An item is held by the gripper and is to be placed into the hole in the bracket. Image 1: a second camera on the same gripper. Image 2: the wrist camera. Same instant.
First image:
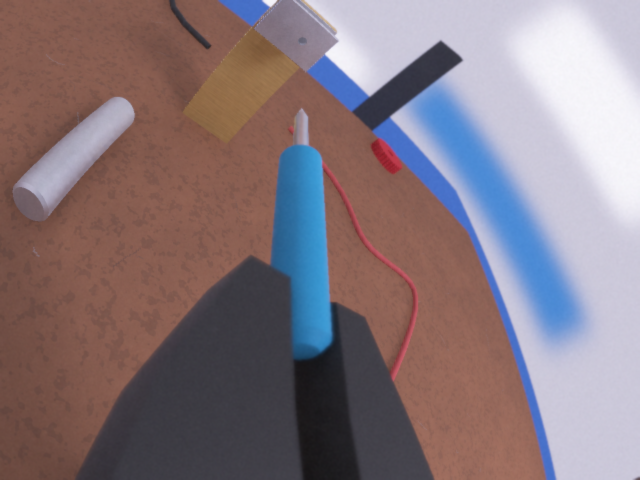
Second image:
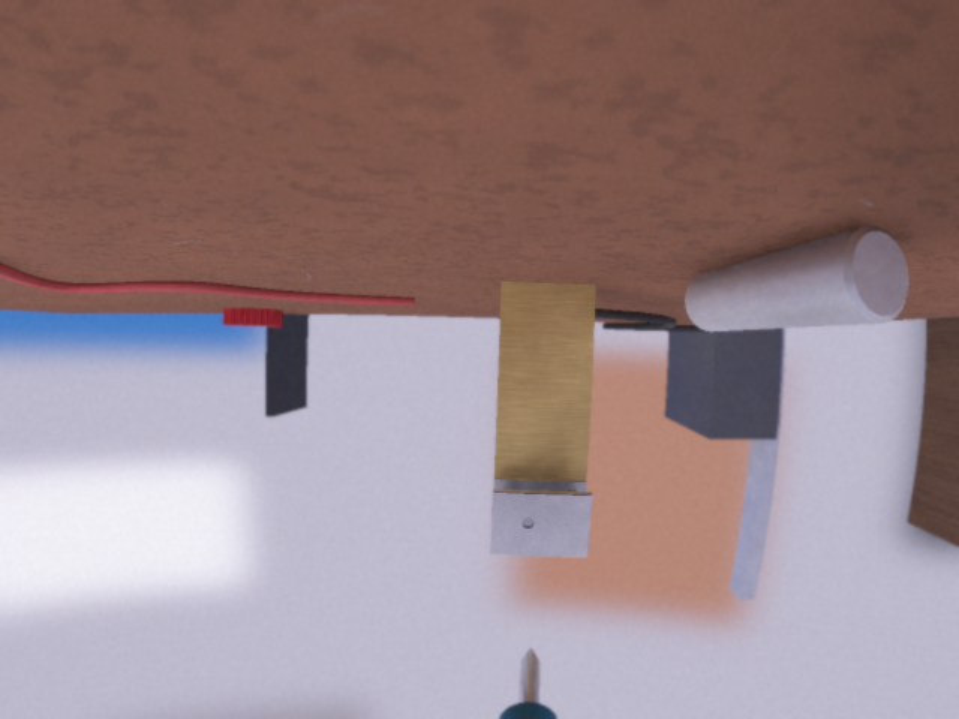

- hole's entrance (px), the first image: (302, 41)
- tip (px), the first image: (301, 109)
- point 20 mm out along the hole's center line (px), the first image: (302, 51)
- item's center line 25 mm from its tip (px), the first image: (300, 155)
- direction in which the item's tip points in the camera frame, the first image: [-0.03, -0.76, 0.65]
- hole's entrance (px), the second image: (528, 523)
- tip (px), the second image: (530, 648)
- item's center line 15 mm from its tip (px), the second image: (529, 685)
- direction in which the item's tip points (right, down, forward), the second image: [0.10, 0.01, 0.99]
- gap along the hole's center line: 86.8 mm
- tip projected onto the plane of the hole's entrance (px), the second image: (526, 524)
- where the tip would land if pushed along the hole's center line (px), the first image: (303, 41)
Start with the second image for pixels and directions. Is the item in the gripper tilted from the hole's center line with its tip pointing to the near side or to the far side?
far side
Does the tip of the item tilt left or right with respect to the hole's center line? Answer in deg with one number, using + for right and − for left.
2
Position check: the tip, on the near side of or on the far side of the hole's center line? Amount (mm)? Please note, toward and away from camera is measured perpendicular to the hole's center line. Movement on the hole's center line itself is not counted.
0.4 mm to the far side
